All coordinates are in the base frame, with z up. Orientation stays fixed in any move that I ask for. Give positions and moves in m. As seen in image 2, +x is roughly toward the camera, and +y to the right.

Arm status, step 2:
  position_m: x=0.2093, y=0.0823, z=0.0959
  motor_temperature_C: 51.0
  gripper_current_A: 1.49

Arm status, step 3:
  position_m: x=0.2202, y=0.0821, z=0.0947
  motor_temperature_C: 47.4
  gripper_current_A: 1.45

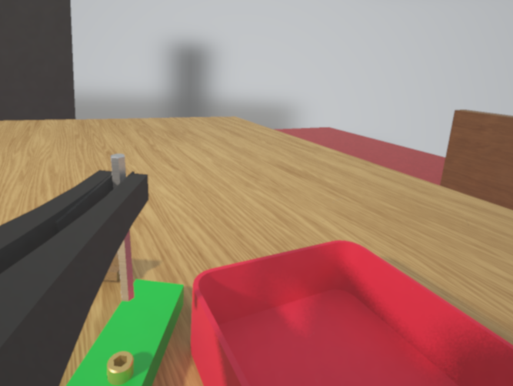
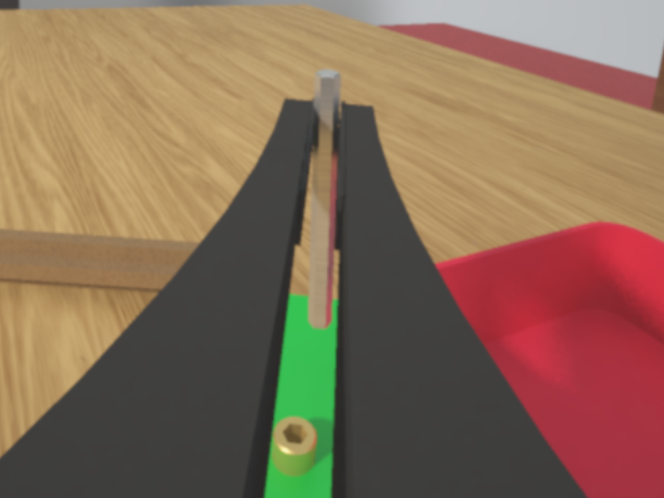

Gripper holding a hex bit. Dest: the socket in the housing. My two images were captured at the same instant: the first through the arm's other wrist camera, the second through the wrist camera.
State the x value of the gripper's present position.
0.2202 m
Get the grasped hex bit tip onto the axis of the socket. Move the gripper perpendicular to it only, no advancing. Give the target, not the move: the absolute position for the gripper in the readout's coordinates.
x=0.2200, y=0.0786, z=0.0947
